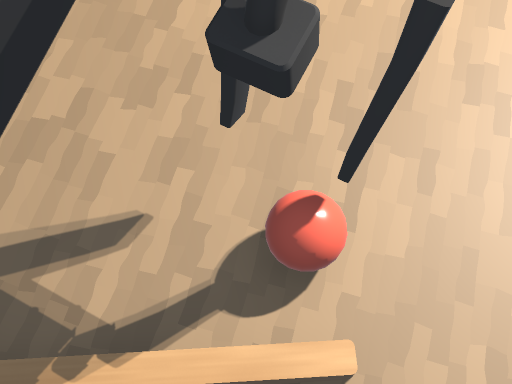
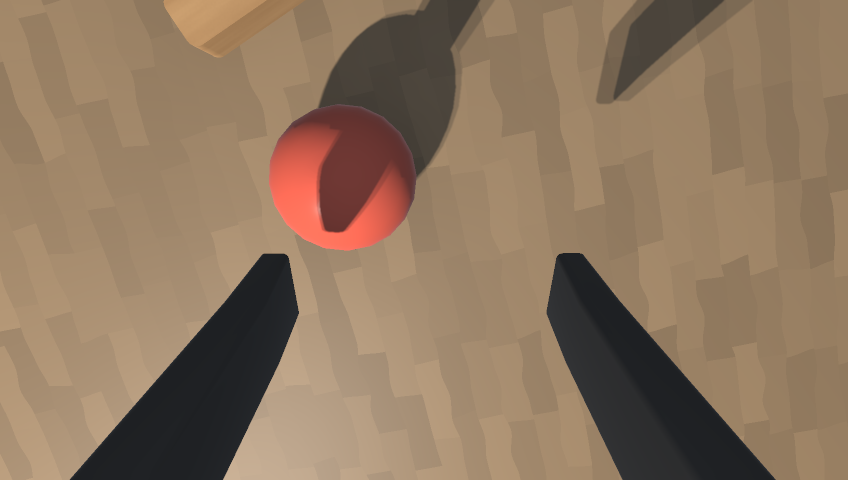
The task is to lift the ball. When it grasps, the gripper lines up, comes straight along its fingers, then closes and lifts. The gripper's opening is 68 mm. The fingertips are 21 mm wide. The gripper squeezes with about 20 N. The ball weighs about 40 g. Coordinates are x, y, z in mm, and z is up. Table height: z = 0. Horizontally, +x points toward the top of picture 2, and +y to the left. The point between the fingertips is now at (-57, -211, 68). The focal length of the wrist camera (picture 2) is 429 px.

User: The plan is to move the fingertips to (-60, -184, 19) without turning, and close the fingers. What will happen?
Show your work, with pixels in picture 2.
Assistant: Open fingertips: (262, 258) and (442, 258)
Their height above the table: 19 mm
Way in: clear.
The fingers overlap it by 11 mm from their tips.
They only catch its edge, so the first finger pushes it aside.
Answer: A finger catches its edge, and pushes it aside.

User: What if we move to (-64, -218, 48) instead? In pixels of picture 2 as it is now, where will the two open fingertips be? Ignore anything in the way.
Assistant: (337, 289) and (554, 289)

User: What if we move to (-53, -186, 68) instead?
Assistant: (197, 269) and (456, 269)
